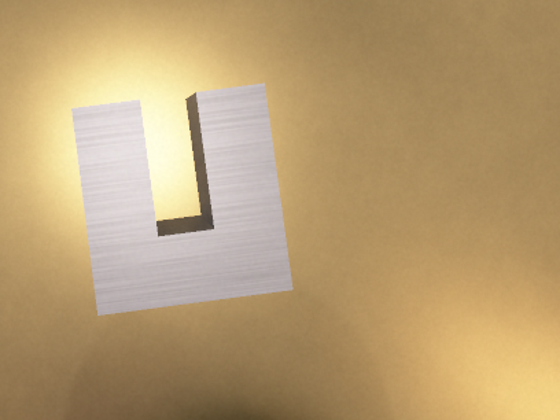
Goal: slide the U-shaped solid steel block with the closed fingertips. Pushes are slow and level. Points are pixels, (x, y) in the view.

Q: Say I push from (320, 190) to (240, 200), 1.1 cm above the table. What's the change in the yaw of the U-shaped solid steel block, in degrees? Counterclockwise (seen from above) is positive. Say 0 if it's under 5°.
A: 0
